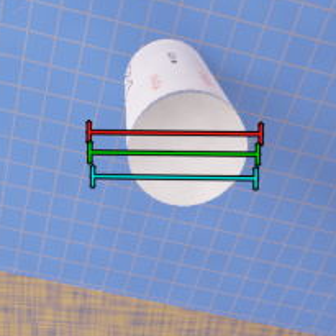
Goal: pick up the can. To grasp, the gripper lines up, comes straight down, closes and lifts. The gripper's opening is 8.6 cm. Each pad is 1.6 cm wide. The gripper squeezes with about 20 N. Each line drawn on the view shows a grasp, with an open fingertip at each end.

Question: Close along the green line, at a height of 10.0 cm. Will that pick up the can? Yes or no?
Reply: Yes
